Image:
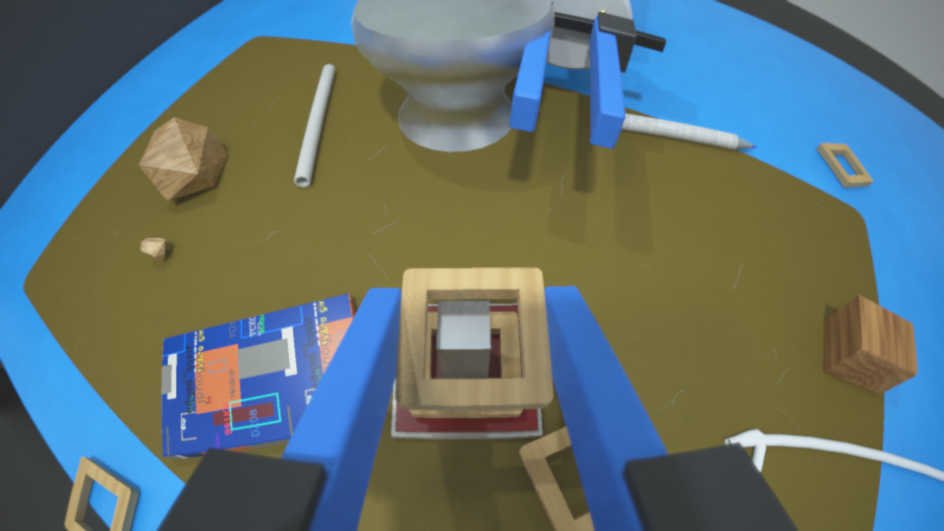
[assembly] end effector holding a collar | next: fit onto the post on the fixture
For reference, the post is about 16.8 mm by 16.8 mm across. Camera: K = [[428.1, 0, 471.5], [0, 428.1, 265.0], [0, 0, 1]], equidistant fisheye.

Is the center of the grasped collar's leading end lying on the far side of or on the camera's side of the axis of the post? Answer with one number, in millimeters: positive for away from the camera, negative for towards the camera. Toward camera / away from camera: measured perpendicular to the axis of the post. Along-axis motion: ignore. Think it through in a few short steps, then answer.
Lower end at (473, 340), post at (463, 324)
Gap along the axis ≈ 4.6 mm
Pushed straight on, it lands at (473, 345)
Its miss has a component of 21.9 px towards the camera
Scale that way ≈ 2.92 px/mm
Offset = 21.9 / 2.92 = 7.5 mm
Answer: -7.5
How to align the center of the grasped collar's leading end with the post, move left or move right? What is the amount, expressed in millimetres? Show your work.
Lower end at (473, 340), post at (463, 324)
Gap along the axis ≈ 4.6 mm
Pushed straight on, it lands at (473, 345)
Its miss has a component of 9.3 px right
Scale that way ≈ 3.17 px/mm
Offset = 9.3 / 3.17 = 2.9 mm
Answer: 2.9 mm left
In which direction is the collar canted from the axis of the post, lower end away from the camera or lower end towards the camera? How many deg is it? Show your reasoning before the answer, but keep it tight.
Lower end at (473, 340)
10 mm back along its center line: (473, 327)
If it were straight, that would be at (473, 327)
The difference has a component of 0.1 px away from the camera
At about 3.25 px/mm, that's 0.1 / 3.25 = 0.0 mm
Its top leans asin(0.0 / 10) = 0° that way
Answer: 0 deg
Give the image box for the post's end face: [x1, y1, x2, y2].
[436, 300, 490, 349]
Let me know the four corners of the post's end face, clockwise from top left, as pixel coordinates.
(437, 301), (489, 300), (490, 348), (436, 349)
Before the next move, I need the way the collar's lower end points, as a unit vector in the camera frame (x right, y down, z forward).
[0.00, 0.53, 0.85]
